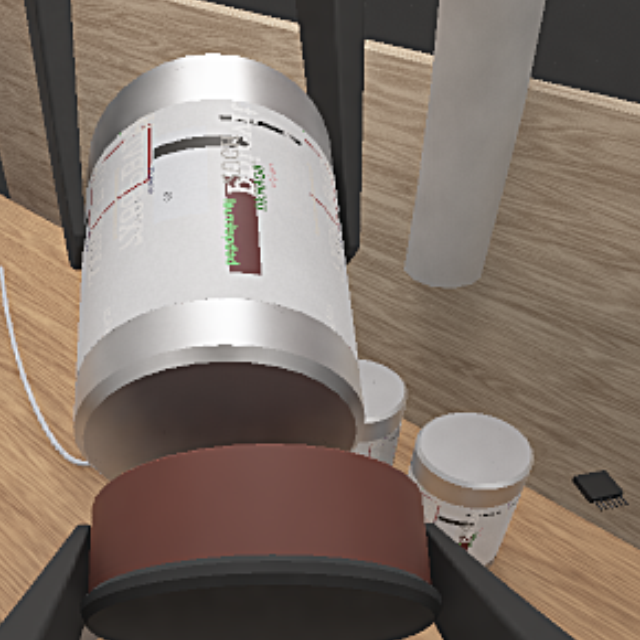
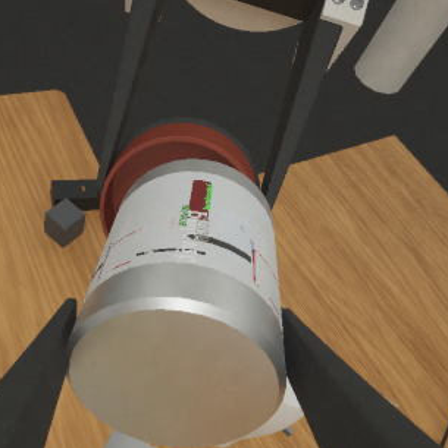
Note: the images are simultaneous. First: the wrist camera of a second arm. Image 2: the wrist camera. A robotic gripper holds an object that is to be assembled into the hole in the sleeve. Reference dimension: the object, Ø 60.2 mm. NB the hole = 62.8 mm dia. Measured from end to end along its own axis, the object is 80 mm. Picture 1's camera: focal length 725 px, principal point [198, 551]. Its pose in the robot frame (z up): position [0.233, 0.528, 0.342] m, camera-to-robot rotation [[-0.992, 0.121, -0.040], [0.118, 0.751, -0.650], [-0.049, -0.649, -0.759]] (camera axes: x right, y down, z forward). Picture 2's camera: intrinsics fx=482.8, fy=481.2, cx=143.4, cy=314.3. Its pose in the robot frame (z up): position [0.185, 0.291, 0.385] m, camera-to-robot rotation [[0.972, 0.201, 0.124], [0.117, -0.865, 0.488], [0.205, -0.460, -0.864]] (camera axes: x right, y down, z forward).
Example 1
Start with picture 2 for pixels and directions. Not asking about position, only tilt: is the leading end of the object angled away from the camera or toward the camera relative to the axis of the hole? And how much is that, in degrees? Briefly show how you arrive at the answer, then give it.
If it were straight, the object would be seen about 26° from end-on
It's seen about 32° from end-on
Its back end leans 32 - 26 = 6° away from the camera, so its leading end points toward the camera
Answer: 6° toward
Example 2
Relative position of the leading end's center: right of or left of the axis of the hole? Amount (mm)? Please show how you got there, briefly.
Leading end at [193, 230], hole at [177, 217]
Gap along the axis ≈ 13.9 mm
Pushed straight in, it lands at [196, 215]
Its miss has a component of 18.2 px right
Scale that way ≈ 2.4 px/mm
Offset = 18.2 / 2.4 = 7.6 mm
Answer: 7.6 mm right
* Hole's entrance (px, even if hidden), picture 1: [254, 514]
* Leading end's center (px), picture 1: [219, 446]
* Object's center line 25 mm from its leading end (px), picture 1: [215, 349]
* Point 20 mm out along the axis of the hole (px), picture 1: [252, 427]
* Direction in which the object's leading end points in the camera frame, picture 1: [0.02, 0.92, -0.39]
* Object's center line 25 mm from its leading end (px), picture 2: [188, 267]
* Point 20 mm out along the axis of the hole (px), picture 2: [172, 239]
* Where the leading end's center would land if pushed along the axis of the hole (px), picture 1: [220, 509]
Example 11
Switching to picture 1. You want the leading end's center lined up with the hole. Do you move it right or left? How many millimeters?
7.0 mm right
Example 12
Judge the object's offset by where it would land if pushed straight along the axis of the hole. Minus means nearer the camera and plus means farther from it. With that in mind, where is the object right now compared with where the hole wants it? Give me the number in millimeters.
-3.7 mm
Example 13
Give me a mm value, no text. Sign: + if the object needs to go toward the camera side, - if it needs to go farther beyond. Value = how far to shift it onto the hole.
-3.7
